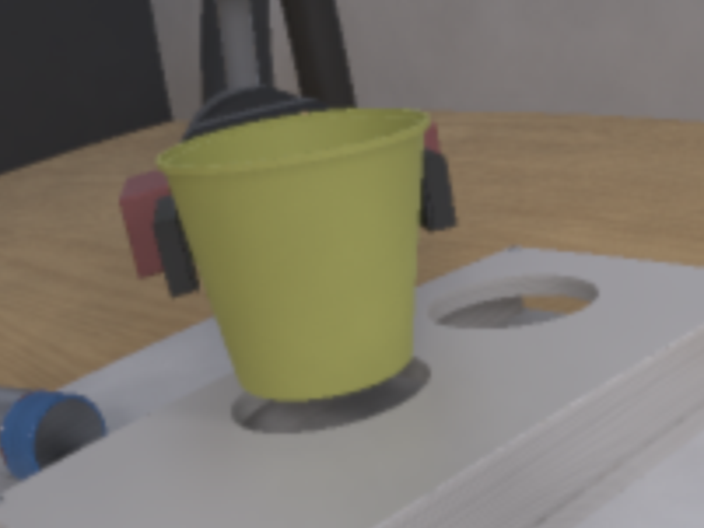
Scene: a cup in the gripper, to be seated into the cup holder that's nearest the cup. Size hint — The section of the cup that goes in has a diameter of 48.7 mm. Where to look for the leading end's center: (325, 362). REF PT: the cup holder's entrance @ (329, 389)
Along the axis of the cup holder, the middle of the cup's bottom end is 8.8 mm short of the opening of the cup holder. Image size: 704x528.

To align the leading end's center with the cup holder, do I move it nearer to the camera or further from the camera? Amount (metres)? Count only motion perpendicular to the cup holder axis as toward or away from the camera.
Hard to tell from this view: probably between 0.001 m nearer and 0.012 m further. A closer look or another angle would help.
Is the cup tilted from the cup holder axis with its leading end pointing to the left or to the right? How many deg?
Left, 2°
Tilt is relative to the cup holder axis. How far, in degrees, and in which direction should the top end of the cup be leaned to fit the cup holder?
2° to the left
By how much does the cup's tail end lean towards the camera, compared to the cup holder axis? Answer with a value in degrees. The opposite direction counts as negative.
2
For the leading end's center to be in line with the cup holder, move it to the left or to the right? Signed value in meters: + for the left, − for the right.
0.000
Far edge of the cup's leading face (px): (319, 334)
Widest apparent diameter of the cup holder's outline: 204 px
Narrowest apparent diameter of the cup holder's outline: 71 px
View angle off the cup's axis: 69°
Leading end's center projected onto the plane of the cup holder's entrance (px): (330, 392)
